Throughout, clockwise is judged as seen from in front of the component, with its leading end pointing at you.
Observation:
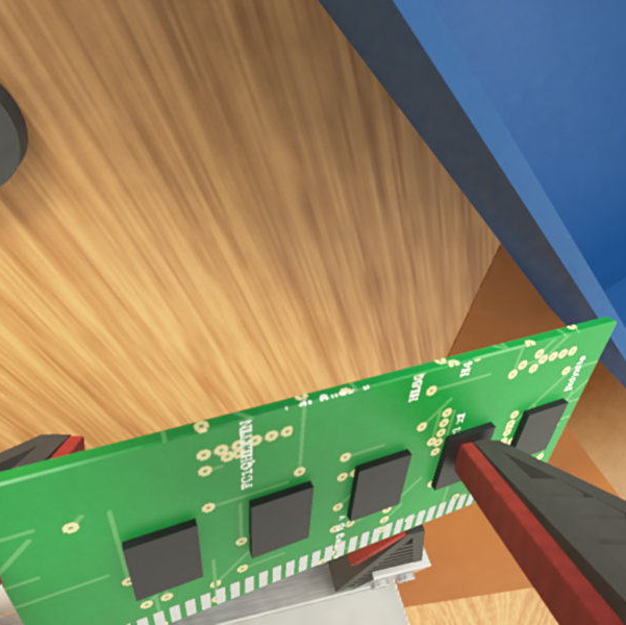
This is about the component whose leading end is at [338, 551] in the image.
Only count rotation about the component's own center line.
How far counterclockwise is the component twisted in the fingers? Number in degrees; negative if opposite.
-22
